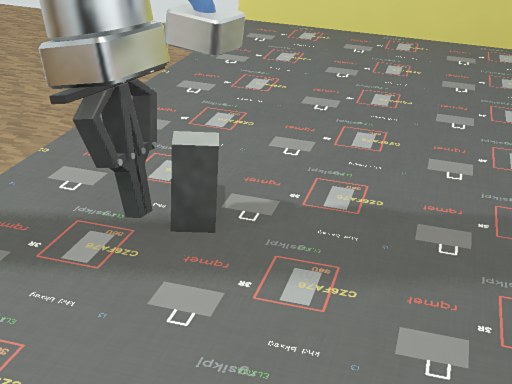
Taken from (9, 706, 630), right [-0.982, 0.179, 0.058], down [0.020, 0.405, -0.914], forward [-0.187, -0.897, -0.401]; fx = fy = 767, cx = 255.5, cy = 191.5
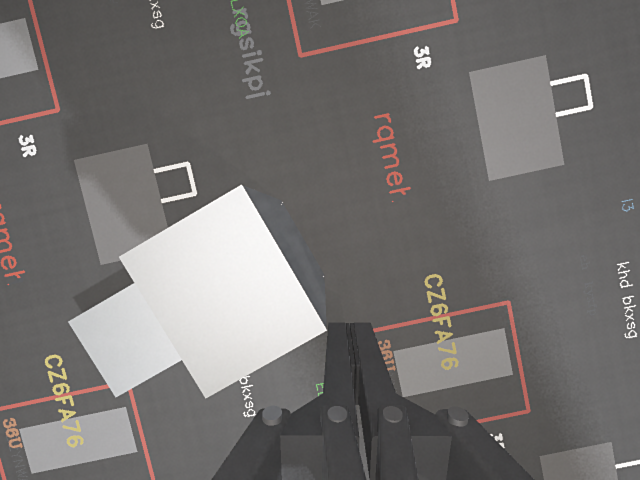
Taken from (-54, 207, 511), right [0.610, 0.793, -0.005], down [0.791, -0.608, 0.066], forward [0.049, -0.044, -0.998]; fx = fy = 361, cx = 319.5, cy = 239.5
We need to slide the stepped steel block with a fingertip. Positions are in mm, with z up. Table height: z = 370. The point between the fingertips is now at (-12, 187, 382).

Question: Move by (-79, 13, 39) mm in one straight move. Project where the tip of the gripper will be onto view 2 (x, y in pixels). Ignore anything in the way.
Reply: (206, 110)

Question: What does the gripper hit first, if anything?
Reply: The stepped steel block

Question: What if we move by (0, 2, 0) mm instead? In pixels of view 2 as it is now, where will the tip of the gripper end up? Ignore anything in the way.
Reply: (353, 336)
